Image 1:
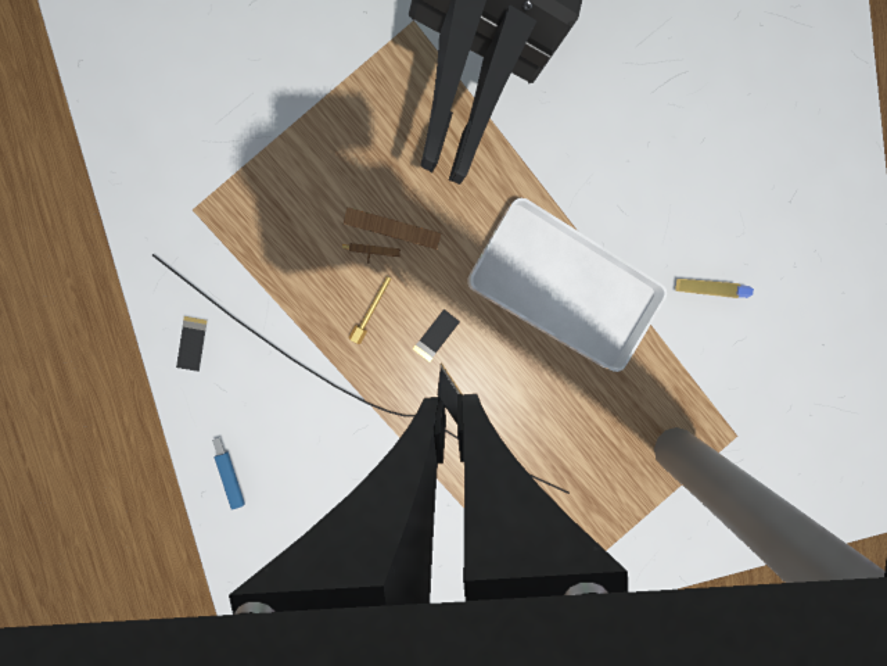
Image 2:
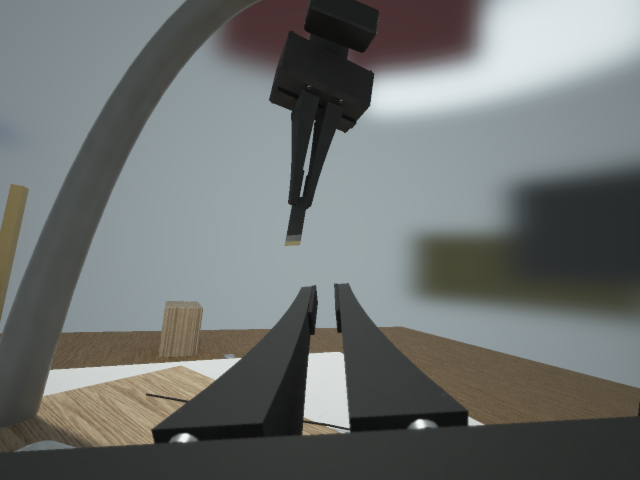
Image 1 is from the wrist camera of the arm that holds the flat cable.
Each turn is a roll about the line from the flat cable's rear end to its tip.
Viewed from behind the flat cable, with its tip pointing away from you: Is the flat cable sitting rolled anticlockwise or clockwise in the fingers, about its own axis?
anticlockwise
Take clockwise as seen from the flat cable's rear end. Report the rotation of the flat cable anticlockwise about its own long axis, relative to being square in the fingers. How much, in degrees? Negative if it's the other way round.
27
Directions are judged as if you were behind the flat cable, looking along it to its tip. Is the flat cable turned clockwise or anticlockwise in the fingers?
anticlockwise
